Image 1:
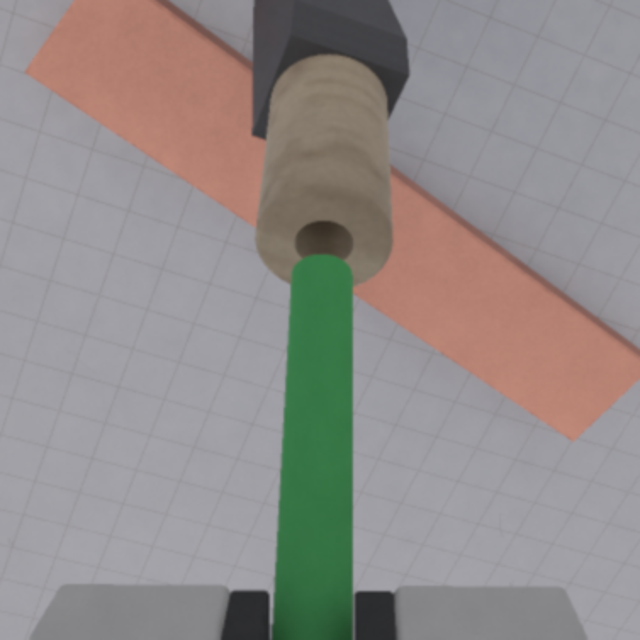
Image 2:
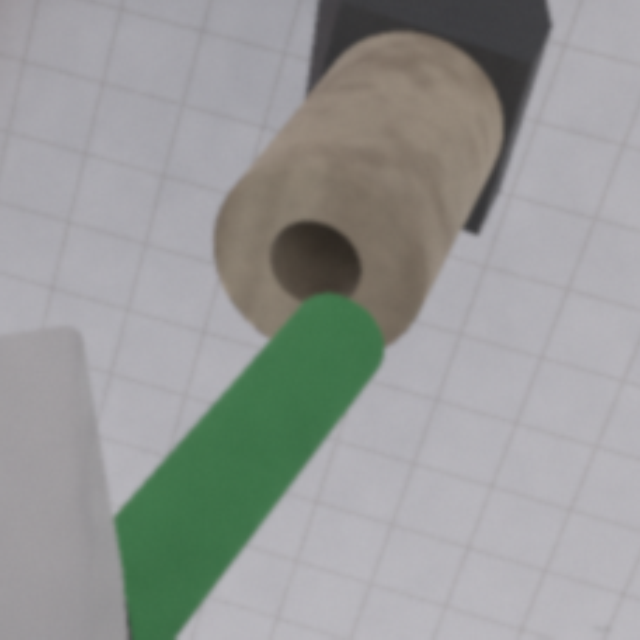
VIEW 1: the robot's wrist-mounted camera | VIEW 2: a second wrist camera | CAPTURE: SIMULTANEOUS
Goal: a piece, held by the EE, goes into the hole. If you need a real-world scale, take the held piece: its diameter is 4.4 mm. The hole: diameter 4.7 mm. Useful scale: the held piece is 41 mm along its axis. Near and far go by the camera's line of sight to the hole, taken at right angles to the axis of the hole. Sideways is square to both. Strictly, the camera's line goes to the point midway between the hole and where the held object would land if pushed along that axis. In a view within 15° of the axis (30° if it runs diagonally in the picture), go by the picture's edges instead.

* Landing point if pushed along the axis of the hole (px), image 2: (378, 267)
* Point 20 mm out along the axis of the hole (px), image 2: (175, 478)
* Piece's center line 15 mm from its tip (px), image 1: (317, 456)
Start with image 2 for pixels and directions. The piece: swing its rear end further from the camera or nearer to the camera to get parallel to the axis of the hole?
Nearer
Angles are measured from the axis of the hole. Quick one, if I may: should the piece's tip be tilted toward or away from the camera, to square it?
Away
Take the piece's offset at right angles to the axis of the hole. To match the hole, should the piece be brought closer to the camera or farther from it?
Farther
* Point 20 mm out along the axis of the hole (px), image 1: (316, 441)
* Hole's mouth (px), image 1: (324, 243)
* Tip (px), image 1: (321, 275)
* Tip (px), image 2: (338, 338)
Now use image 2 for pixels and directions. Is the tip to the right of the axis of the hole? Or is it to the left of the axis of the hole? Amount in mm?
2.7 mm right
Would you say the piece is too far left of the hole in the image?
No
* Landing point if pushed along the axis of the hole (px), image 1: (324, 211)
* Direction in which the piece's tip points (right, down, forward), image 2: [0.52, -0.29, 0.80]
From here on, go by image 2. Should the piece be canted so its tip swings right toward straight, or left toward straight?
Left
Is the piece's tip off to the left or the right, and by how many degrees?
The right, 5°
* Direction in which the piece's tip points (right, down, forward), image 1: [0.00, -0.71, 0.70]
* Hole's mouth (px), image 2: (315, 264)
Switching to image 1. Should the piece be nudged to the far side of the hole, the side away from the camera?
Yes
